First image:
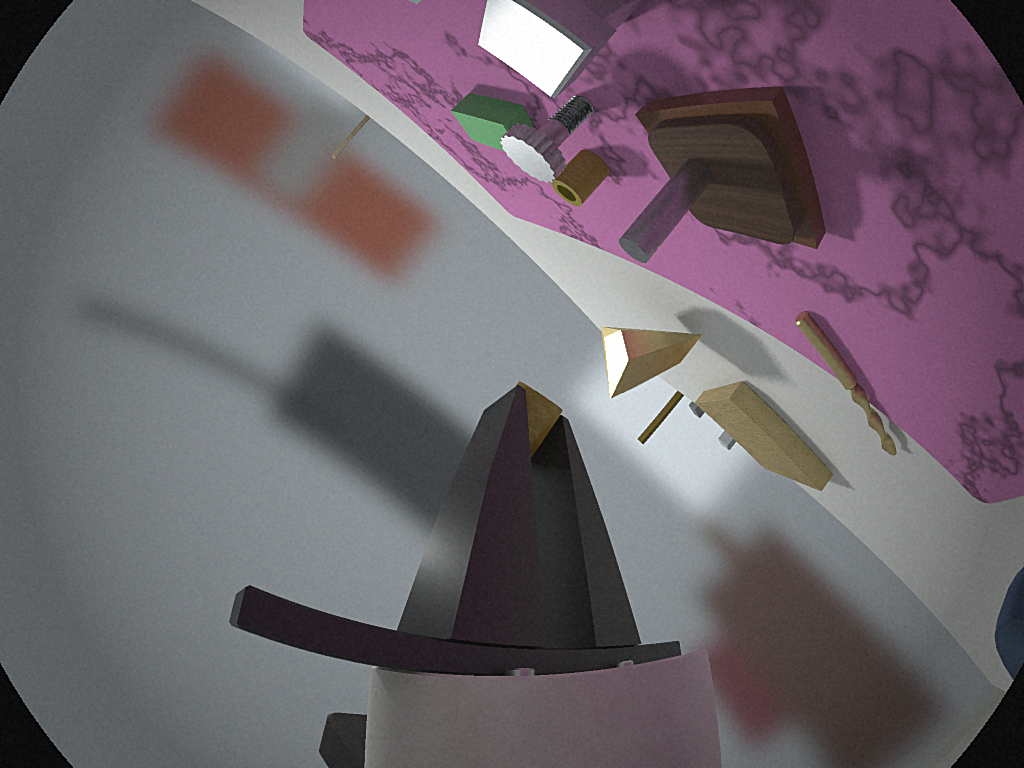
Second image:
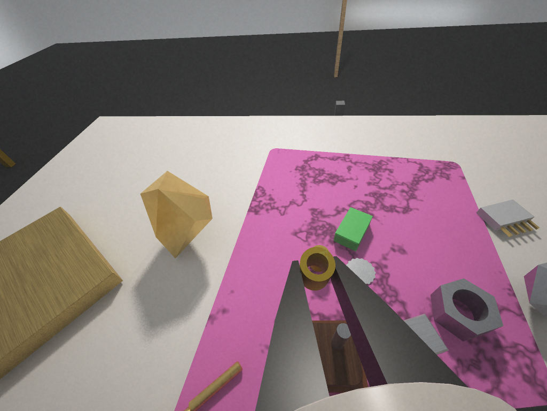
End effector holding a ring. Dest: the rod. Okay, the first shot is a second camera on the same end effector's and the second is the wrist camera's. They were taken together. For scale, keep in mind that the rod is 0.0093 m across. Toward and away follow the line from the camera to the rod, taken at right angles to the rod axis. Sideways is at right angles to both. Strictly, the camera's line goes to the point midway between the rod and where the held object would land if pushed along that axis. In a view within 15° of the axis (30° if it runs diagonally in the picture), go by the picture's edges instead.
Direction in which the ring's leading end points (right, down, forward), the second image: [0.05, 0.51, 0.86]
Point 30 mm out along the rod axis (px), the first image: (560,339)
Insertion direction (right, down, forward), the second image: [0.06, 0.66, 0.75]
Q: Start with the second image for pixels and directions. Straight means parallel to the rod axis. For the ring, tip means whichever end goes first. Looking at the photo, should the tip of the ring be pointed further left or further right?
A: It should be pointed further right.
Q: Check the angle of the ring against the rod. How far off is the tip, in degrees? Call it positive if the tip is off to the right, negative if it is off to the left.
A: -5°
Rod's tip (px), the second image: (344,330)
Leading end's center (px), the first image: (541,395)
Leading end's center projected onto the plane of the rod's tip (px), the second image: (309,304)
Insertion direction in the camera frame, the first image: [0.63, -0.76, -0.14]
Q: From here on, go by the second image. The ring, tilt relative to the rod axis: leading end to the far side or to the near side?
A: Far side
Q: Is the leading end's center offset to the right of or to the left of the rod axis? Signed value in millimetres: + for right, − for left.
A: -26.0
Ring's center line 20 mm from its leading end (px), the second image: (317,264)
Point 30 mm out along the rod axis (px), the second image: (352,315)
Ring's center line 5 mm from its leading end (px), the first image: (532,408)
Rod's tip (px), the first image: (633,250)
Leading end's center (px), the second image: (313,274)
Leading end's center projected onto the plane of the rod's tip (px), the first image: (631,285)
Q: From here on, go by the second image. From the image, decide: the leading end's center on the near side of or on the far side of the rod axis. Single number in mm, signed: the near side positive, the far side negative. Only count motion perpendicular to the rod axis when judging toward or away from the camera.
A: -7.0
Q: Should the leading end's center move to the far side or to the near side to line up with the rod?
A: Near side
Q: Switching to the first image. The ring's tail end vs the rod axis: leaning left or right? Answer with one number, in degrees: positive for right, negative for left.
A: 6
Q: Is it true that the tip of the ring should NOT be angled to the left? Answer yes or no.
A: yes
